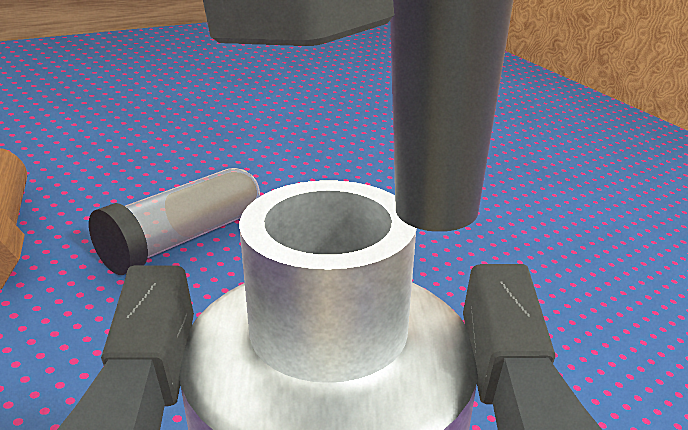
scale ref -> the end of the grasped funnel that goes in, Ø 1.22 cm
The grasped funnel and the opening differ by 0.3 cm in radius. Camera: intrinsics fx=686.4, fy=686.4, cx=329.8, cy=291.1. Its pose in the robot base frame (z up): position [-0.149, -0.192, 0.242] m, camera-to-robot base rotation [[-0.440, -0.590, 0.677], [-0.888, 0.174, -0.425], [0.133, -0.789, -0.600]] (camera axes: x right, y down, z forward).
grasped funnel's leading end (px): [436, 209]
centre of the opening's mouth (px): [328, 220]
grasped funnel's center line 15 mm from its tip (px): [445, 85]
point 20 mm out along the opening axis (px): [327, 81]
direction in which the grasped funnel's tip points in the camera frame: [0.04, 0.79, 0.61]
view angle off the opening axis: 60 degrees
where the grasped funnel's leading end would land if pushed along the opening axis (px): [430, 274]
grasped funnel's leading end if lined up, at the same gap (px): [327, 159]
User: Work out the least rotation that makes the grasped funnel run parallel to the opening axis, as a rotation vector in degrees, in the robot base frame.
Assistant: [3, 1, 0]
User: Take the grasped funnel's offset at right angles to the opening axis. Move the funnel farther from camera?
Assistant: Yes
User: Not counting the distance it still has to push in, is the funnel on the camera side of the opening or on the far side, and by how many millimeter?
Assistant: On the camera side, 12.8 mm.
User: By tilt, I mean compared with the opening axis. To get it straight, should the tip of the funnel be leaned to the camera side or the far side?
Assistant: Lean it 2° to the camera side.
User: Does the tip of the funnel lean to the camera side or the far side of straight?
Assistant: It leans to the far side, by 2°.
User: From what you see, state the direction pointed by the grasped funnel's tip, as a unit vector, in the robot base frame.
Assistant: [-0.07, -0.15, -0.99]
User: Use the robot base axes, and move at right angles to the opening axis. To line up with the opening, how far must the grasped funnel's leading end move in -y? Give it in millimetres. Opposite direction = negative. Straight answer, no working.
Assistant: -5.3
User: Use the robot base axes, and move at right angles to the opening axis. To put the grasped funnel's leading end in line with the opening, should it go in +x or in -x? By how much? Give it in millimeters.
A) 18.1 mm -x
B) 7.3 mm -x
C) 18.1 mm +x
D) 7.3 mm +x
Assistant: C
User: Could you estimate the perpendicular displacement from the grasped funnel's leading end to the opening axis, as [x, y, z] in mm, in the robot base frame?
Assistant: [18.1, 5.3, -2.1]
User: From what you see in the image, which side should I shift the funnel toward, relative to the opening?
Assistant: The left
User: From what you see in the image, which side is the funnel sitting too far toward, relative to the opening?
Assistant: The right
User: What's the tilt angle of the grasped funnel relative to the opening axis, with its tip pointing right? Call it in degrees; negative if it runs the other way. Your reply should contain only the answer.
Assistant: 2
